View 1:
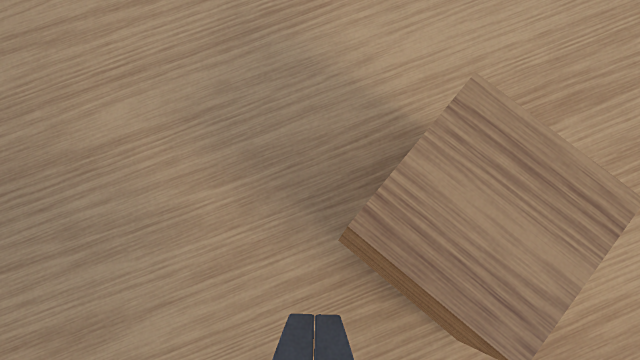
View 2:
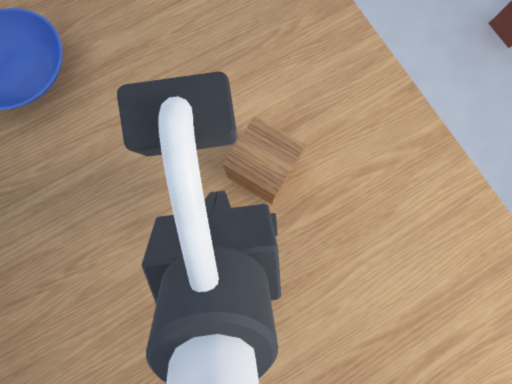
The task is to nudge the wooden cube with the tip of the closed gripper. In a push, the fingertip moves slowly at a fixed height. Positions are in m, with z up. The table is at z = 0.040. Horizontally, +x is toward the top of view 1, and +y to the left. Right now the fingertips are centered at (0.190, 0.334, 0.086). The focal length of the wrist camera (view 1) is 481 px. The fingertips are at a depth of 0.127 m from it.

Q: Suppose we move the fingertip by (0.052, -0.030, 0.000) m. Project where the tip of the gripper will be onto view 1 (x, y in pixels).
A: (421, 132)

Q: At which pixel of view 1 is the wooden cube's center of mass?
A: (465, 223)

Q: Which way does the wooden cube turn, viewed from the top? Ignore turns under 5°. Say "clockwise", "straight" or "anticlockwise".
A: clockwise
